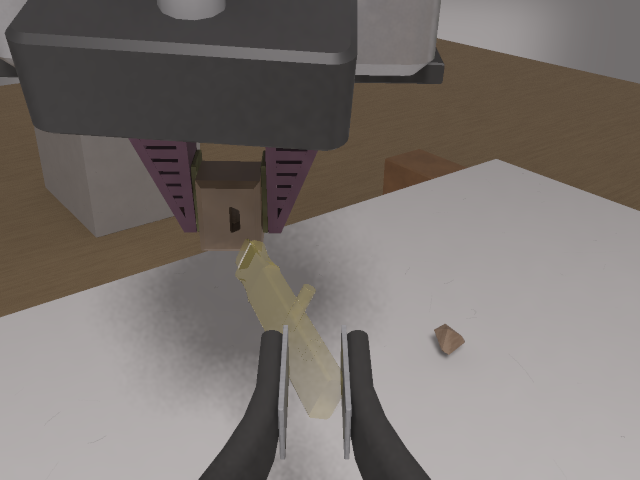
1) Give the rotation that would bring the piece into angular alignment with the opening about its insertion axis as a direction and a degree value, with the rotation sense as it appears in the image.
anticlockwise 27 deg
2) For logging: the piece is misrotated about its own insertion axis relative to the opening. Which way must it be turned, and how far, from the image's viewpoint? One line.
counterclockwise 27 degrees
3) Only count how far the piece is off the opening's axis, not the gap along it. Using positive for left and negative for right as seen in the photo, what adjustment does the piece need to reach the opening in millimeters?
+4.2 mm
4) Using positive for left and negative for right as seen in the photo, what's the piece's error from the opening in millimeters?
-4.2 mm
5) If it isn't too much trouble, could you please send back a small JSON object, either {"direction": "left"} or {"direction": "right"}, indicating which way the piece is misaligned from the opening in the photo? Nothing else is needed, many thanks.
{"direction": "right"}
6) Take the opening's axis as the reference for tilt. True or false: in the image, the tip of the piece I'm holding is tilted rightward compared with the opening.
False
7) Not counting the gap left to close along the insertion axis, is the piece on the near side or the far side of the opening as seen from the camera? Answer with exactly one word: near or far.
far
